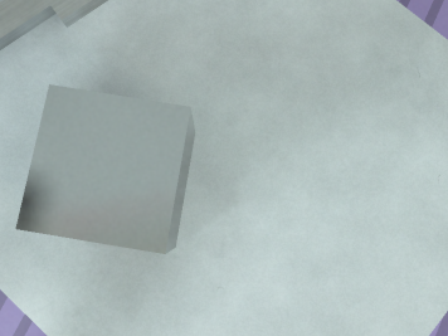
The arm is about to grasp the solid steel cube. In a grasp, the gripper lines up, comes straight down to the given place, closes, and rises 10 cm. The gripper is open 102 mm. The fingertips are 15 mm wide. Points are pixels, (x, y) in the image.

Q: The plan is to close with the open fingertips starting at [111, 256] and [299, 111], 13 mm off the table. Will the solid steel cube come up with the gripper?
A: No
